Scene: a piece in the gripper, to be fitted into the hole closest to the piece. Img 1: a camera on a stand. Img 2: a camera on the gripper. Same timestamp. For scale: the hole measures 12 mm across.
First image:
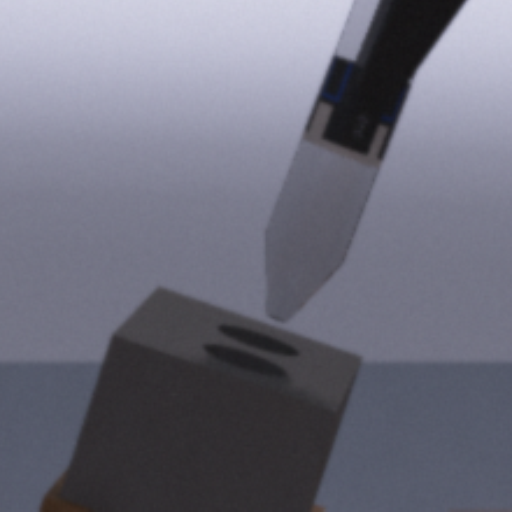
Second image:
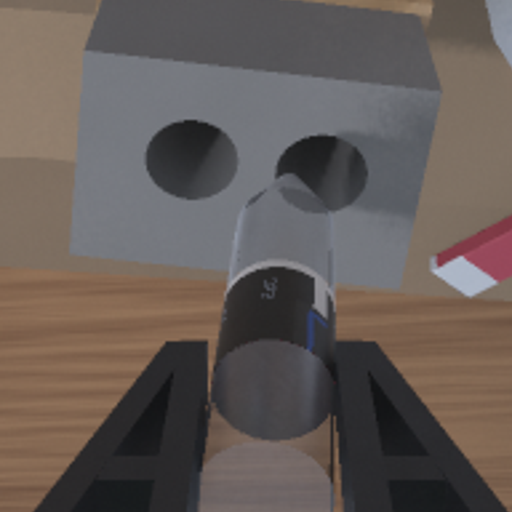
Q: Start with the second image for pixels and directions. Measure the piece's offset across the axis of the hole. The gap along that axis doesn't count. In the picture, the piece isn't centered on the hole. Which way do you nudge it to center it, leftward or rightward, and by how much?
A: Rightward, 4.1 mm
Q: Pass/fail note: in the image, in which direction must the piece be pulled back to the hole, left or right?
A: Right
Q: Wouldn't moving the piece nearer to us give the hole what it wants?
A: No
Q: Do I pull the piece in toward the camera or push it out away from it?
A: Push it out away from the camera, 2.9 mm.
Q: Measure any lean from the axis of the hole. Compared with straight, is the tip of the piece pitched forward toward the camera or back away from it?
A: The tip is pitched back away from the camera.
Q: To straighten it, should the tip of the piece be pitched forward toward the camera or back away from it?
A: The tip should be pitched forward toward the camera.
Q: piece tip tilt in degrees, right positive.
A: 3.2
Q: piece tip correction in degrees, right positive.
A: -3.2
